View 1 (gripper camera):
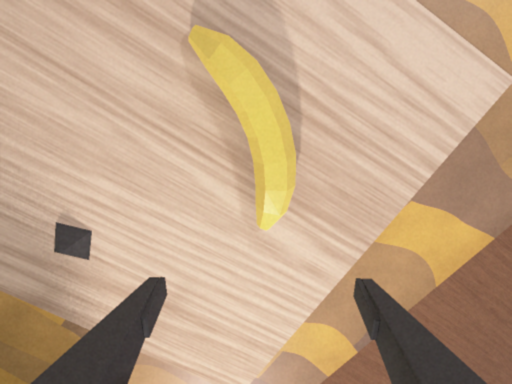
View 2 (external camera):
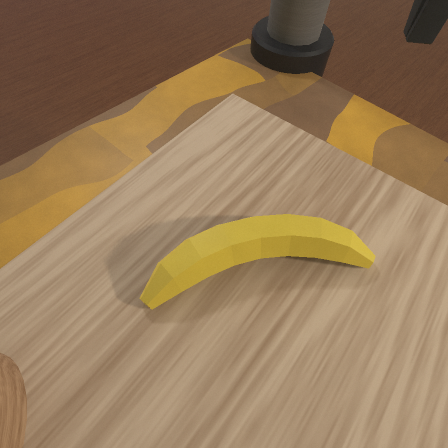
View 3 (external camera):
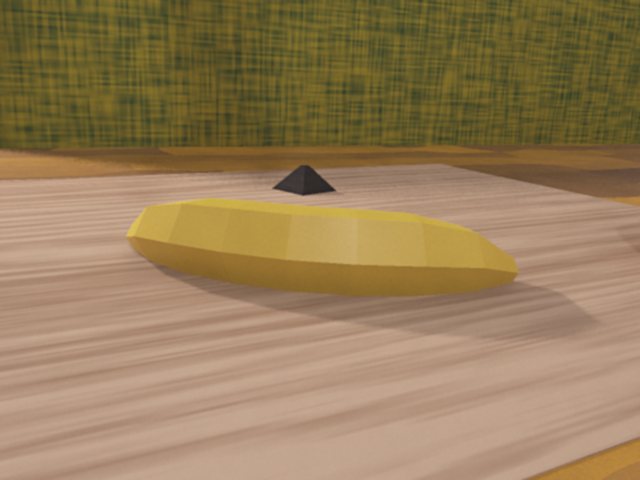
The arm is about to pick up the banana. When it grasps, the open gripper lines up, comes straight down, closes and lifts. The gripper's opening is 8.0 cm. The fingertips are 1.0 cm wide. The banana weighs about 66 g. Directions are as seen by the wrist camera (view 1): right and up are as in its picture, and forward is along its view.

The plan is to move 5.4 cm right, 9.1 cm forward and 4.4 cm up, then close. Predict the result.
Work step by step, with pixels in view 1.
Open fingertips: (277, 187) and (389, 187)
Their height above the table: 1.6 cm
Way in: a finger hits the banana at (277, 185).
Answer: A finger hits the banana on the way in.

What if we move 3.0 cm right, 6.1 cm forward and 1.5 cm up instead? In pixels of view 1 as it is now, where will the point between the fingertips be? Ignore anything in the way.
(307, 233)

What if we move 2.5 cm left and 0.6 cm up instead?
(202, 273)
